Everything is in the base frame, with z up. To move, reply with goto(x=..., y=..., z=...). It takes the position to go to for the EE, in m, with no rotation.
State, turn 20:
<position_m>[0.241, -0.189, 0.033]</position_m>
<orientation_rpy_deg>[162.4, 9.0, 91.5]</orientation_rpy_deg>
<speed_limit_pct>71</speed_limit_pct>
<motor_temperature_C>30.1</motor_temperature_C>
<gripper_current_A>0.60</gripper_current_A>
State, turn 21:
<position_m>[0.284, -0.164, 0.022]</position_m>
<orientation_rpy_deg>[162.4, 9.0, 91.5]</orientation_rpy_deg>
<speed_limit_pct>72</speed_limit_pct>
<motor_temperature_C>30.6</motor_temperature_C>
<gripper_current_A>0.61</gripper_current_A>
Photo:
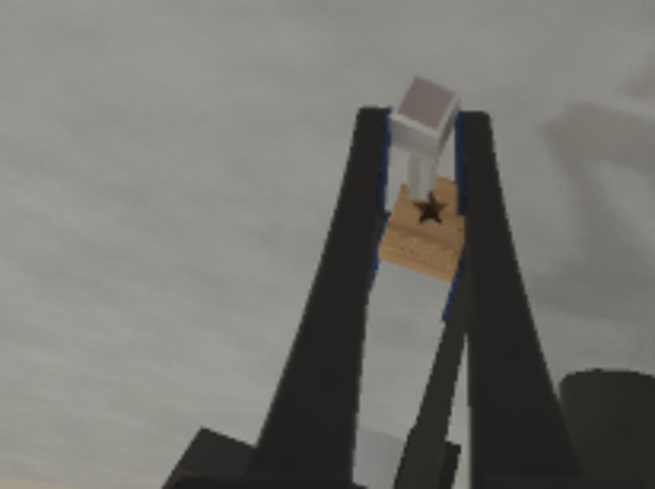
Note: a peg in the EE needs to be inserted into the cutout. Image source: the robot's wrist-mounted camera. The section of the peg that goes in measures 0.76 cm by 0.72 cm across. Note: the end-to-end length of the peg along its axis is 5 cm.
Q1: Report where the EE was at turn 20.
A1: [0.241, -0.189, 0.033]

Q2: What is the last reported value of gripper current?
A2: 0.61 A
